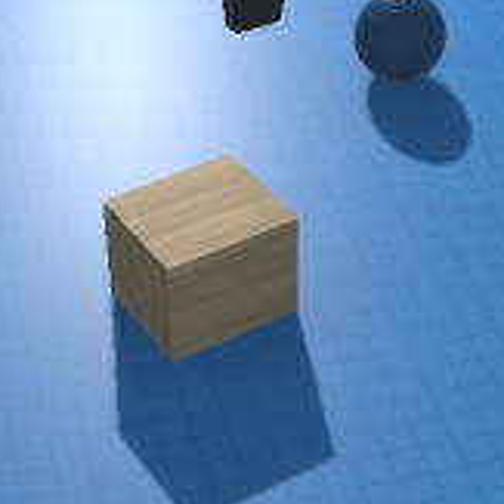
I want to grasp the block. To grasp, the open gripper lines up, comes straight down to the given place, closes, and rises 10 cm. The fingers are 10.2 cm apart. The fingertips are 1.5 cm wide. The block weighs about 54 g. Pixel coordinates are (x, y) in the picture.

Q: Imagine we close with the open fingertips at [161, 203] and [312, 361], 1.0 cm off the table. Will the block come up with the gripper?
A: Yes.
